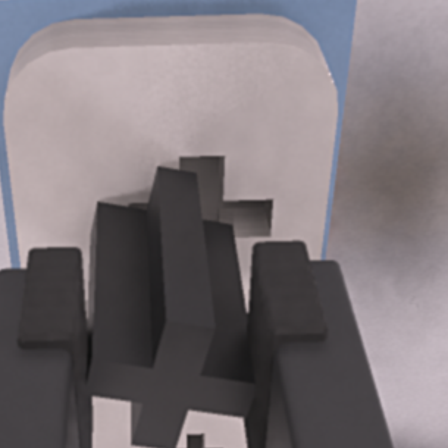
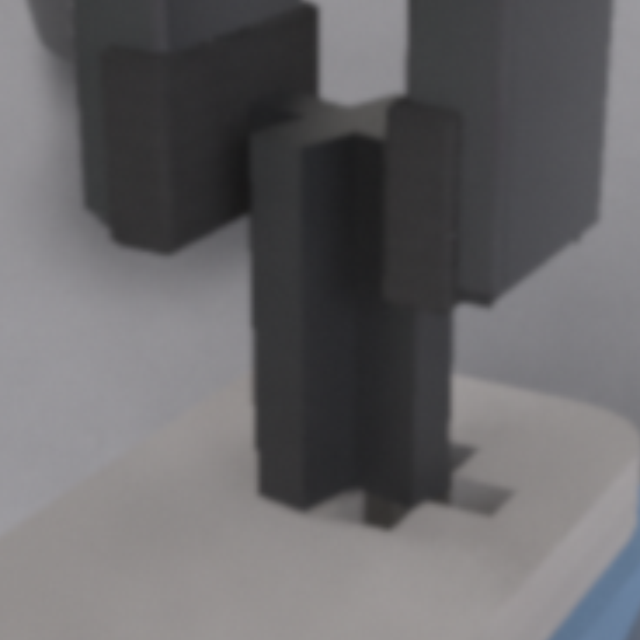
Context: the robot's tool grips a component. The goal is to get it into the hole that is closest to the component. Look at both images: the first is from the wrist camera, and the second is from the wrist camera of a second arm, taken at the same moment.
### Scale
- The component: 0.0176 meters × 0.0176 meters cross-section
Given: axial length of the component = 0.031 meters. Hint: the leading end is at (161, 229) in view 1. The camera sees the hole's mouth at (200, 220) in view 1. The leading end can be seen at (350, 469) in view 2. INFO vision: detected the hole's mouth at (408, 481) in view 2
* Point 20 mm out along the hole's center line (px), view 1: (211, 315)
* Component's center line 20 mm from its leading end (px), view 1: (167, 325)
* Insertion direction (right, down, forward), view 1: [-0.01, -0.65, 0.76]
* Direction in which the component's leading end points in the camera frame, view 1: [-0.01, -0.65, 0.76]
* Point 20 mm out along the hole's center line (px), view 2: (412, 261)
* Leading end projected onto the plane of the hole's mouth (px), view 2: (350, 473)
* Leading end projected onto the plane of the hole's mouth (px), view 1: (161, 227)
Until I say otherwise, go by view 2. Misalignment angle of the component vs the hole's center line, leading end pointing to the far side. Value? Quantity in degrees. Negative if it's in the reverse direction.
0
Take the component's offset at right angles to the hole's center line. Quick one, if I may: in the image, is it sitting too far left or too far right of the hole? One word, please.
left
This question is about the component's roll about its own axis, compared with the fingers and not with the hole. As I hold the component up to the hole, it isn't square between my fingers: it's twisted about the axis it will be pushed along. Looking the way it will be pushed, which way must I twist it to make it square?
Counterclockwise
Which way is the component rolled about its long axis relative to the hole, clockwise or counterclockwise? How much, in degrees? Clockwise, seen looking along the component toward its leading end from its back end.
13 degrees clockwise
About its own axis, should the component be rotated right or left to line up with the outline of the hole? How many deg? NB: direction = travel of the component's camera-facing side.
13 degrees right
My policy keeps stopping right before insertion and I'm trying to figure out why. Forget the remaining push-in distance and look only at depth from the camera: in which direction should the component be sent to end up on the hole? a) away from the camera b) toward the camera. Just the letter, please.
b
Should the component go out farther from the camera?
No
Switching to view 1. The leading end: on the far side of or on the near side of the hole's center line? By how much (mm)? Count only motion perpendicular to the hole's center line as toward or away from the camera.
1 mm to the far side
